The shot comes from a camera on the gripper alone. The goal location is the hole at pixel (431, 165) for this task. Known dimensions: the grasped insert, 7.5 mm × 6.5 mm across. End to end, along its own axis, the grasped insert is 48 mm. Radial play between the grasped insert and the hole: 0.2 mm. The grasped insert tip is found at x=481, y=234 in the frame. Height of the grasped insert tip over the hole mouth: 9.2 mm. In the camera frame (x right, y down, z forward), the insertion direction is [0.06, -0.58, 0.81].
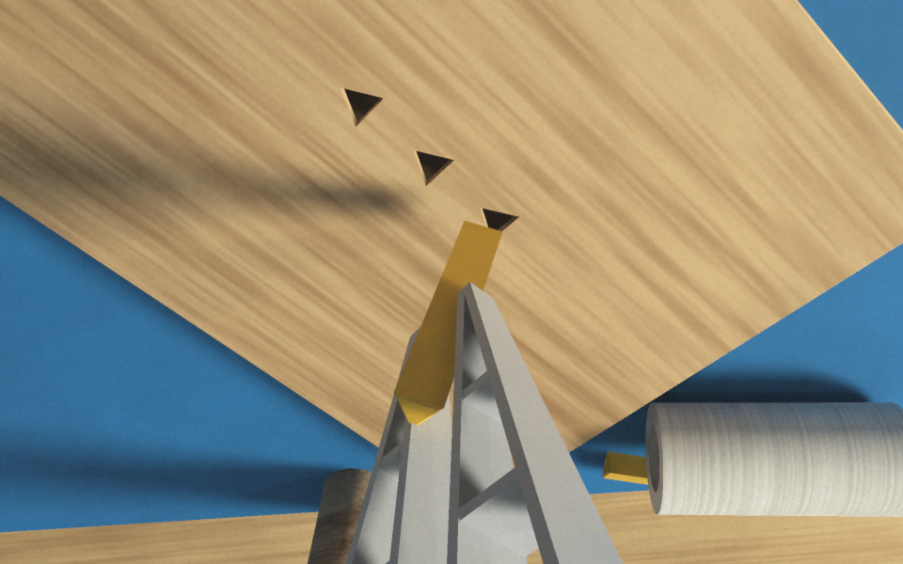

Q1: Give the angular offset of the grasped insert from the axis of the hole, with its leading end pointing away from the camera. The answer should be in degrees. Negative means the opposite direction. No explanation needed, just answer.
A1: -1.5
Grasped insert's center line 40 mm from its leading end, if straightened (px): x=473, y=378

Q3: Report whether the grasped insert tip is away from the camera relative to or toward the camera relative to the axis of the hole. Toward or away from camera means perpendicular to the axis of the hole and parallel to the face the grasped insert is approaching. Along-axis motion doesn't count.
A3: Away

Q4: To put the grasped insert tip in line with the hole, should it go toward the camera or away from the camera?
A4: Toward
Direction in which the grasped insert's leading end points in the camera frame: [0.23, -0.58, 0.78]

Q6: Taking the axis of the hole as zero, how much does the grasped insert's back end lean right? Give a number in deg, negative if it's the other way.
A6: -9.6

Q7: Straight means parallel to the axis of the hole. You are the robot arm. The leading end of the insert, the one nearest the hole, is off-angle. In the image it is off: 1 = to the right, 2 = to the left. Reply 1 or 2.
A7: 1
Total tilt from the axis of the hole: 9.7 degrees
